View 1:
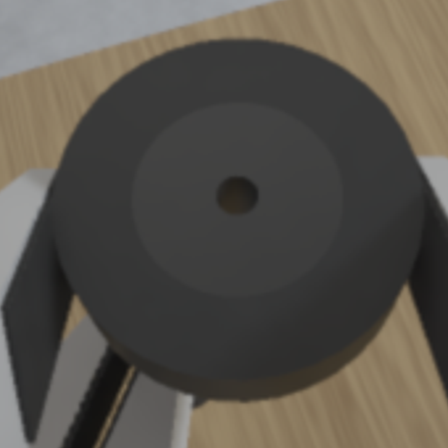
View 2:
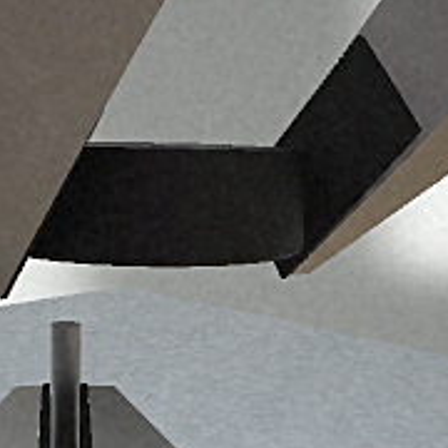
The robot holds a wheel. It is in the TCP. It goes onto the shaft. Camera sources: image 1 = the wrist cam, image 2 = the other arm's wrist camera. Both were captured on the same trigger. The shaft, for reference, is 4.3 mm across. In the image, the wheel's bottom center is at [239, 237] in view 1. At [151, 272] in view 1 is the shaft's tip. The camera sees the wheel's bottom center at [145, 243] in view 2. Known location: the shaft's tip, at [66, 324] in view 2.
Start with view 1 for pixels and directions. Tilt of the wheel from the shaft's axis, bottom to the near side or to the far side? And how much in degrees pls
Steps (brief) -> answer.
Bottom at [239, 237]
10 mm back along its center line: [238, 209]
If it were straight, that would be at [238, 209]
The difference has a component of 0.2 px to the far side
At about 7.32 px/mm, that's 0.2 / 7.32 = 0.0 mm
Its back end leans asin(0.0 / 10) = 0° that way
So: 0°
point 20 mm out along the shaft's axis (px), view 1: [135, 222]
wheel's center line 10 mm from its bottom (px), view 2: [146, 175]
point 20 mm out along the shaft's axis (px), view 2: [66, 182]
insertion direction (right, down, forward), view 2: [-0.01, 0.96, 0.27]
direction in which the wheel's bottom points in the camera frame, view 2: [0.00, 0.96, 0.28]
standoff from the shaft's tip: 10.8 mm
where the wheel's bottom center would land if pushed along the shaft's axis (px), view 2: [143, 315]
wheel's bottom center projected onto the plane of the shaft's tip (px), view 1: [240, 263]
